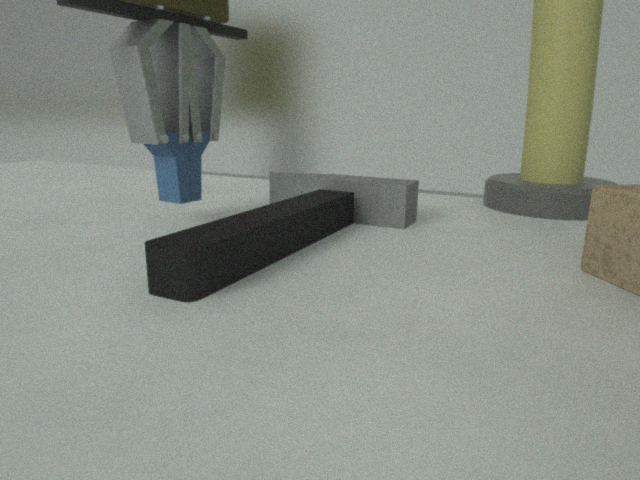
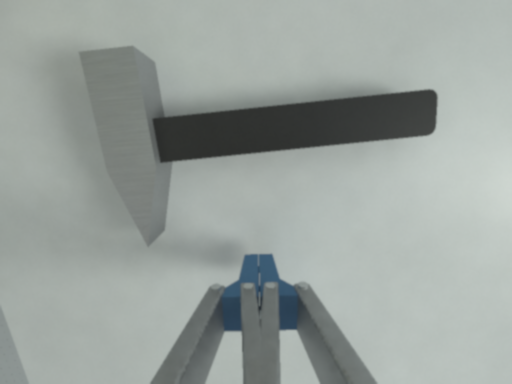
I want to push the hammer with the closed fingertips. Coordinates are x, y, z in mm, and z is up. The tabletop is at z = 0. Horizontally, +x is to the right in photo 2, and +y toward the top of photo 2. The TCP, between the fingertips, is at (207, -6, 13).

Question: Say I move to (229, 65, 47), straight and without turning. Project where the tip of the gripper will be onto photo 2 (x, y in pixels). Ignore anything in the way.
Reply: (314, 159)

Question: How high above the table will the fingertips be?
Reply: 47 mm

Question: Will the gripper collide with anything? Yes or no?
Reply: No
